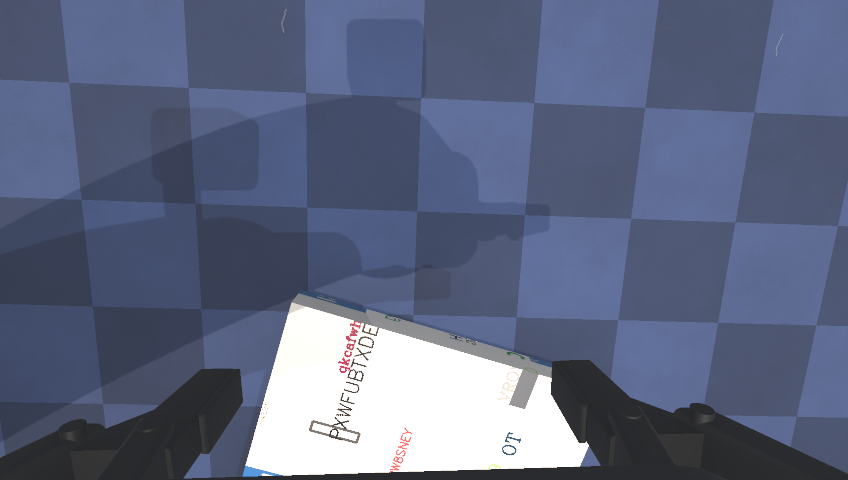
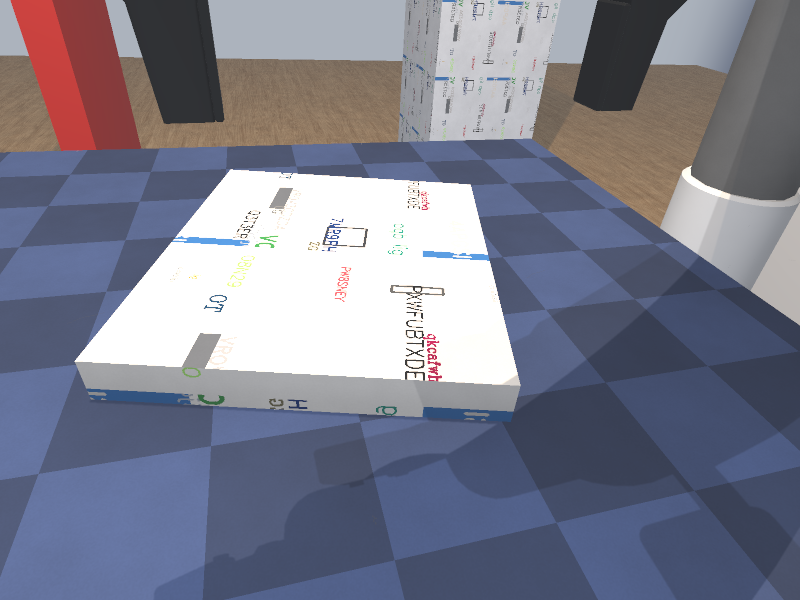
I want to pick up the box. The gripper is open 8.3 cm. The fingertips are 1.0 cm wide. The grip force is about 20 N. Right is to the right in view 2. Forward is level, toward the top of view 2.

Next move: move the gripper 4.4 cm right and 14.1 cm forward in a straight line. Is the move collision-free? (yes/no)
yes
